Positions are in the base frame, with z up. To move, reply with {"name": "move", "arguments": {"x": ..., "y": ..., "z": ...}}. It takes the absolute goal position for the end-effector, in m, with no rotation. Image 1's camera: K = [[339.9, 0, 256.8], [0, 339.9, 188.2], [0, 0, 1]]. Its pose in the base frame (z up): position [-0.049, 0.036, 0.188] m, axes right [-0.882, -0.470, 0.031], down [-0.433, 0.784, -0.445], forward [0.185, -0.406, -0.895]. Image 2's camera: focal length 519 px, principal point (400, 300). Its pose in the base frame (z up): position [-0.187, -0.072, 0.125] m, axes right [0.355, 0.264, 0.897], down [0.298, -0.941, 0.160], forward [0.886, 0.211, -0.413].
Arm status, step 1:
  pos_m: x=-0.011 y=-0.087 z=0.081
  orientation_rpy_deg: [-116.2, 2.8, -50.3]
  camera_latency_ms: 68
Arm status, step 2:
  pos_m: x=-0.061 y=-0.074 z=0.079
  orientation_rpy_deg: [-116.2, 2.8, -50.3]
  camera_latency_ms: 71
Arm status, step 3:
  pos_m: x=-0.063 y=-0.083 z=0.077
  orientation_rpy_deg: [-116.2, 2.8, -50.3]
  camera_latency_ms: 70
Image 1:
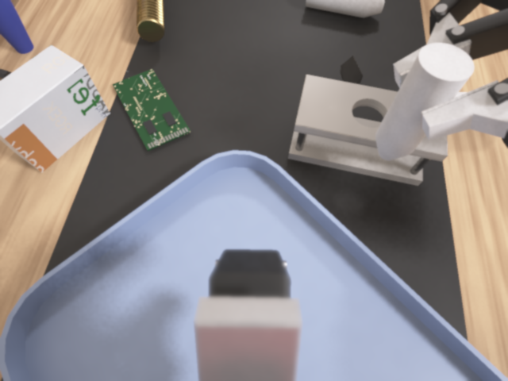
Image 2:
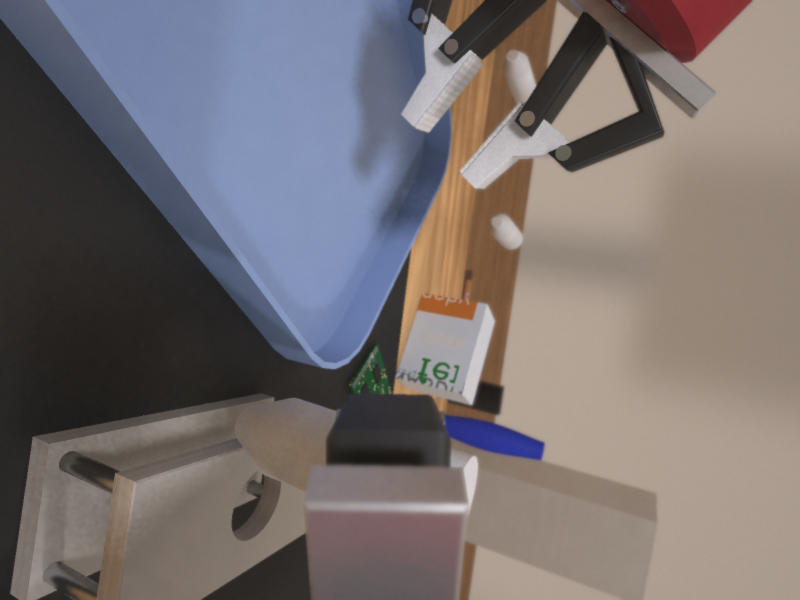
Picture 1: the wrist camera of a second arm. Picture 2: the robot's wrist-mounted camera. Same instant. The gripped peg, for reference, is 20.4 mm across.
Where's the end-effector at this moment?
x=-0.063 y=-0.083 z=0.077
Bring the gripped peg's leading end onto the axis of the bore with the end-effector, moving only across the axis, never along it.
{"name": "move", "arguments": {"x": -0.046, "y": -0.105, "z": 0.077}}
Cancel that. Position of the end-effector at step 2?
x=-0.061 y=-0.074 z=0.079
